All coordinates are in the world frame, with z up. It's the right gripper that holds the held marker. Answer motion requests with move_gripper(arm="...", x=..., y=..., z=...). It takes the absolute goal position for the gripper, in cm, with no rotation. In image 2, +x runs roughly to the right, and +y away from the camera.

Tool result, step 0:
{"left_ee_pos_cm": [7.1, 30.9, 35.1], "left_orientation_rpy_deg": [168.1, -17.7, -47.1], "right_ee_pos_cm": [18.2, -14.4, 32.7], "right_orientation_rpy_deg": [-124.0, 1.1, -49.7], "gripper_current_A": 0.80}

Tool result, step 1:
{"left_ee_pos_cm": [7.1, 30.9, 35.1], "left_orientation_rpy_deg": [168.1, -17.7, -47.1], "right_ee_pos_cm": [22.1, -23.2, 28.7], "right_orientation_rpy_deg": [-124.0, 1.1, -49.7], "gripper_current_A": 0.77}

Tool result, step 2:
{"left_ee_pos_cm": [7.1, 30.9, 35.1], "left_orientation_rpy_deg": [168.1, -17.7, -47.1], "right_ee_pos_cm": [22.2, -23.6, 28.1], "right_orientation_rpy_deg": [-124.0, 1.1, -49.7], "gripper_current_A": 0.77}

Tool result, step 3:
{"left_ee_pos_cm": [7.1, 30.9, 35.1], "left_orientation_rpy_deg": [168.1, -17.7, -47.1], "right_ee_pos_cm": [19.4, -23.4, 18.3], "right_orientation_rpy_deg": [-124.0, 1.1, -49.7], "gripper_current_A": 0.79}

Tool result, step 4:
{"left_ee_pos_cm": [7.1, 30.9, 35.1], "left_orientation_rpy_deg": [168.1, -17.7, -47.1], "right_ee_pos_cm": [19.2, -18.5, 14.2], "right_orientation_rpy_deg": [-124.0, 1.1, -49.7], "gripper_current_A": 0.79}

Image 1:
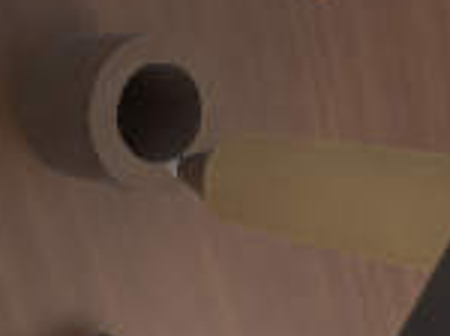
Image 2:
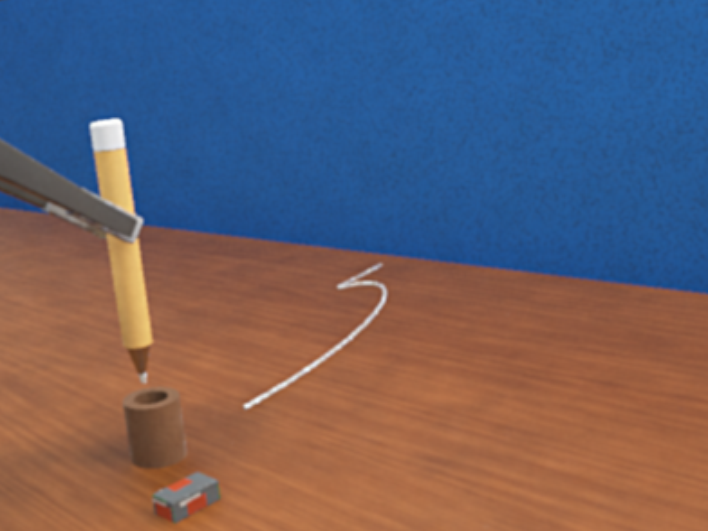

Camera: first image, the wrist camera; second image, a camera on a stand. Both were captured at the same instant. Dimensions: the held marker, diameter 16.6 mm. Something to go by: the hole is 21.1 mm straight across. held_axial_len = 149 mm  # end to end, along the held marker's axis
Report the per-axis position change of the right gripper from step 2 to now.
[-3.0, 5.1, -13.9]

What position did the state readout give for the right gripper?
[19.2, -18.5, 14.2]

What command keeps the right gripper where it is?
move_gripper(arm="right", x=19.2, y=-18.5, z=14.2)
